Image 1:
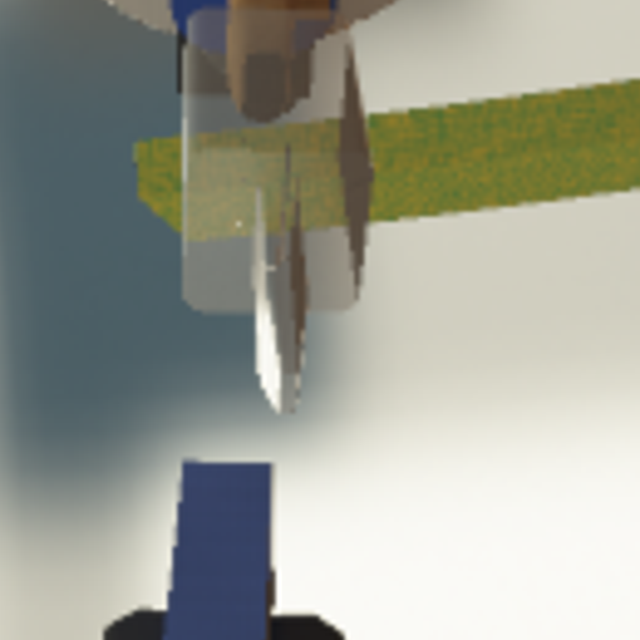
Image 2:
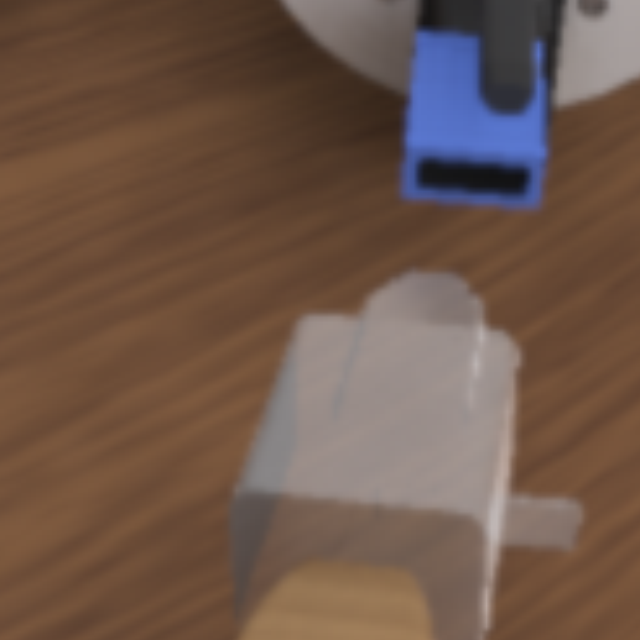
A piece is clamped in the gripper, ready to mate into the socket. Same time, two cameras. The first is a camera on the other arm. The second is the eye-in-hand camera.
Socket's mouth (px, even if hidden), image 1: (230, 529)
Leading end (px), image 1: (287, 394)
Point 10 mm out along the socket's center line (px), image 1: (236, 439)
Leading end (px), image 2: (434, 279)
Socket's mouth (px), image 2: (472, 177)
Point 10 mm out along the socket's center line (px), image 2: (470, 235)
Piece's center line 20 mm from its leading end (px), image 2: (403, 404)
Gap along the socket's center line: 12 mm
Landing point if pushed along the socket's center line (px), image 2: (439, 207)
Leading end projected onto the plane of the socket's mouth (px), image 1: (284, 501)
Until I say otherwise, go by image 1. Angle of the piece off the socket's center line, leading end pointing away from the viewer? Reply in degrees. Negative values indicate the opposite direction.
+5
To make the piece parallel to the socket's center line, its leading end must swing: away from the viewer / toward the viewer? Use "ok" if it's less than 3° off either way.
Toward
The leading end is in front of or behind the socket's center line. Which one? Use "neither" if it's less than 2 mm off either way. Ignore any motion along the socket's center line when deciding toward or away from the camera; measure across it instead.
In front
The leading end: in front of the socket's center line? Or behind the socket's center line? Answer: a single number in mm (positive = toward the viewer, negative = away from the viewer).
+3
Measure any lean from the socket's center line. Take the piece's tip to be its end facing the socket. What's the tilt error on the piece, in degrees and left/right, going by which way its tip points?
5° right
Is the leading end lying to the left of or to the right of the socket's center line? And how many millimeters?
Right, 4 mm
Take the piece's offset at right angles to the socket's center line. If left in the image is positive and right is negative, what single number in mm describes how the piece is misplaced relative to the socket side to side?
-4 mm
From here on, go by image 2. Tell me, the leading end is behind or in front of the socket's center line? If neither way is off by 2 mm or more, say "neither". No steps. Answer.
Behind
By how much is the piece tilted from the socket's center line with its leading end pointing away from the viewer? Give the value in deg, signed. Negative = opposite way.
+4
